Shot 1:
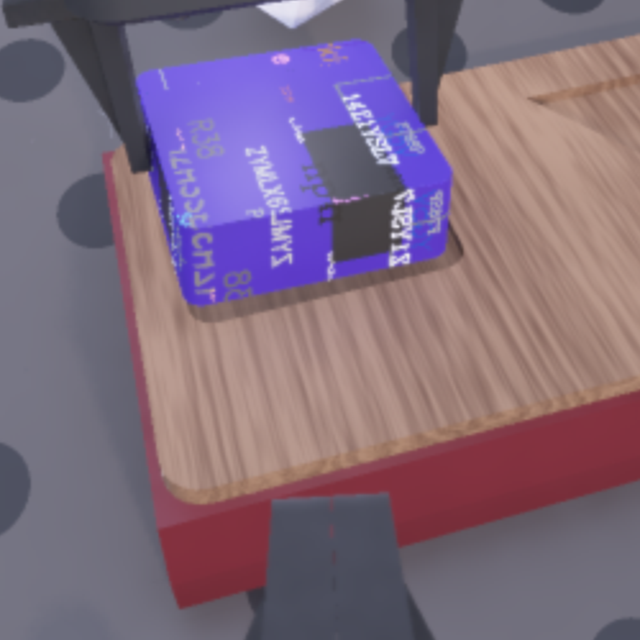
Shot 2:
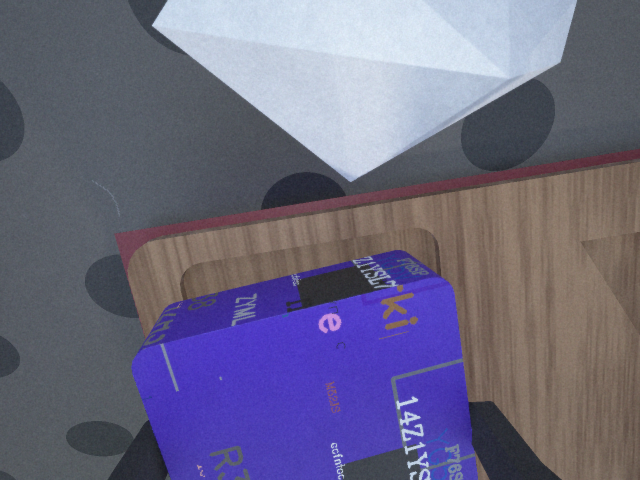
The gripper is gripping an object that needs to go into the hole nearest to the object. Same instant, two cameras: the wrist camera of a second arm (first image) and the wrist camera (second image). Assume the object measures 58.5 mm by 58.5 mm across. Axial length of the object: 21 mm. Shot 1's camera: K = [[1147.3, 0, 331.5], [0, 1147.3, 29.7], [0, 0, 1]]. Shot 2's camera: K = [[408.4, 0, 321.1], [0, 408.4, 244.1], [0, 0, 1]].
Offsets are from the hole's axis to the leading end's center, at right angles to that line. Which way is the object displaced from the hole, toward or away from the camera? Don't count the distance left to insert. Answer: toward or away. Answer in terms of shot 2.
away

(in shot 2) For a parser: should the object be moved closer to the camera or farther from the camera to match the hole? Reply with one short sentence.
It should be moved closer to the camera.

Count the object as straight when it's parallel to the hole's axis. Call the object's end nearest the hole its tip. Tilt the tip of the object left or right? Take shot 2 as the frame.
Right

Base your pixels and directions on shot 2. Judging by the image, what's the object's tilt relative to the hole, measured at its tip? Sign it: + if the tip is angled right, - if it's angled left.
-5°

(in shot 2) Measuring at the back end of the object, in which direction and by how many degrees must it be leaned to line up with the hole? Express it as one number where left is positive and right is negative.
+5°

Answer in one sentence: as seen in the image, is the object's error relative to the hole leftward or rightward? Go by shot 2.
Its error is leftward.

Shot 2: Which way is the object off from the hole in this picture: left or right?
left

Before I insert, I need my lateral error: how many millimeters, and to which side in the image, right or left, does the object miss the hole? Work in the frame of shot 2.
3.7 mm, left

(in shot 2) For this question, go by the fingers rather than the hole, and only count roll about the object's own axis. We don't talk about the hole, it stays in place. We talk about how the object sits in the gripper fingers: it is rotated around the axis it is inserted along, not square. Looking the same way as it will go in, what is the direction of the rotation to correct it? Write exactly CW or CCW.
CW

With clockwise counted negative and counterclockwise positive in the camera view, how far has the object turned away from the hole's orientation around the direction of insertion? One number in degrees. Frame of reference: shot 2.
+3°

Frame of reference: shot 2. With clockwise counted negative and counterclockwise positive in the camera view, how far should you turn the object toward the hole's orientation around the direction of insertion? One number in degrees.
-3°

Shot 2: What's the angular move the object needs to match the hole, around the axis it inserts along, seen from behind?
3 degrees clockwise
